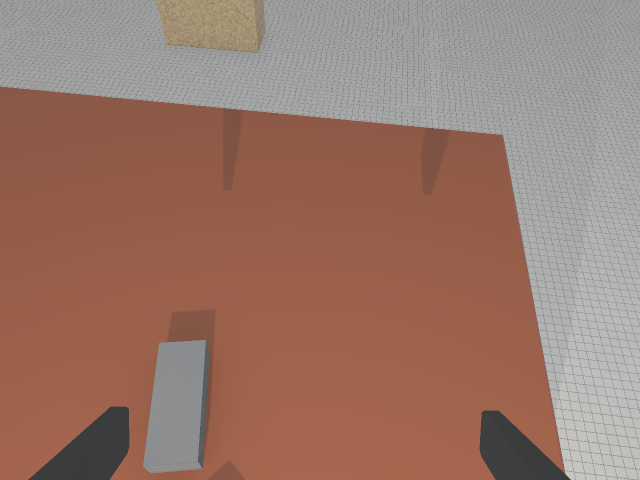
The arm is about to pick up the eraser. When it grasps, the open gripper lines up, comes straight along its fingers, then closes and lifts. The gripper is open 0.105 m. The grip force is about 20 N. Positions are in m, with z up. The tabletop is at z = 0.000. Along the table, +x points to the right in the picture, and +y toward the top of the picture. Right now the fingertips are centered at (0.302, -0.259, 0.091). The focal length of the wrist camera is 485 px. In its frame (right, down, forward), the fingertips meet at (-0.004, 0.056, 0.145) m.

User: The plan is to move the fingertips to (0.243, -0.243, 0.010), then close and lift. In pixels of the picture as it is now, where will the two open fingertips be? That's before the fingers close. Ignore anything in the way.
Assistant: (54, 447) and (290, 449)

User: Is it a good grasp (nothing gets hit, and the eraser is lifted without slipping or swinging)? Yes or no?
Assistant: Yes

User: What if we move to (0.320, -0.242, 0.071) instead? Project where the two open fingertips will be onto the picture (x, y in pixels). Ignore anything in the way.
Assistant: (207, 397) and (503, 401)

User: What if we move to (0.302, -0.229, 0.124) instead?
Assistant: (122, 284) and (492, 290)

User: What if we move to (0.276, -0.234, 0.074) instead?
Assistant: (83, 371) and (379, 375)

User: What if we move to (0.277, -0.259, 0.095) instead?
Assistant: (37, 421) and (399, 425)

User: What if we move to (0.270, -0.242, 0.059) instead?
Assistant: (75, 407) and (360, 410)
